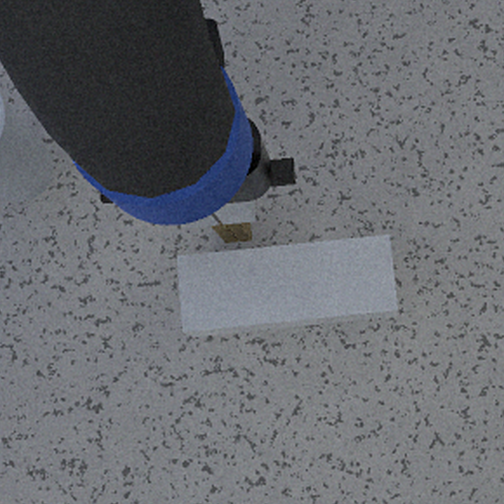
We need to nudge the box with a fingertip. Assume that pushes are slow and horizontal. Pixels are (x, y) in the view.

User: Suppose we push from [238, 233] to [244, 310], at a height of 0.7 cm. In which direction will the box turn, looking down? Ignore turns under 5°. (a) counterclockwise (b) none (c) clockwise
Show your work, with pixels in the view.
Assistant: In the view, it goes mostly down.
The center of mass is at [289, 287].
The push's line passes left of the center of mass.
Pushing down, left of the center of mass, turns it counterclockwise.
Answer: a
